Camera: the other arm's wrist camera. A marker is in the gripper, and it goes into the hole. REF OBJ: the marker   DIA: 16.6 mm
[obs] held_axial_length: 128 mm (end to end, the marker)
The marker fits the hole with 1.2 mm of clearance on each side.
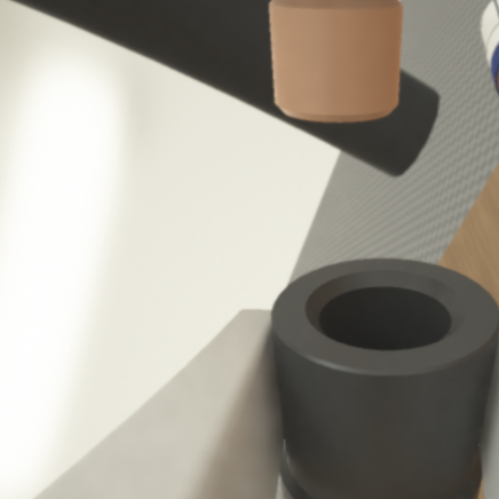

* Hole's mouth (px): [385, 305]
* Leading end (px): [336, 109]
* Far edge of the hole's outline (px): [383, 275]
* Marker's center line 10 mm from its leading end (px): [336, 22]
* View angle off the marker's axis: 79°
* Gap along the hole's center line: 23 mm
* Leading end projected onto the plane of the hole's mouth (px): [340, 262]
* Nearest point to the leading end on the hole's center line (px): [390, 136]
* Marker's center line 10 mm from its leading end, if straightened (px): [334, 22]

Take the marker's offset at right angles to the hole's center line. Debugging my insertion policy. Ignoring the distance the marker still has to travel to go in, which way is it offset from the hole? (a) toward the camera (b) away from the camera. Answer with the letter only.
b

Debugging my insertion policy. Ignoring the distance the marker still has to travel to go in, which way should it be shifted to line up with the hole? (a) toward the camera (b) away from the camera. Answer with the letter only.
a

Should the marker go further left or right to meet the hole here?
right

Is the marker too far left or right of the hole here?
left

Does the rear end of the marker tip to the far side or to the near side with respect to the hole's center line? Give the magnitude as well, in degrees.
1° to the far side

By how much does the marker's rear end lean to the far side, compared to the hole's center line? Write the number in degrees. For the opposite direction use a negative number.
+1

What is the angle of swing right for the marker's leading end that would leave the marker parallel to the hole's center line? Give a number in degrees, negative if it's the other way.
+1
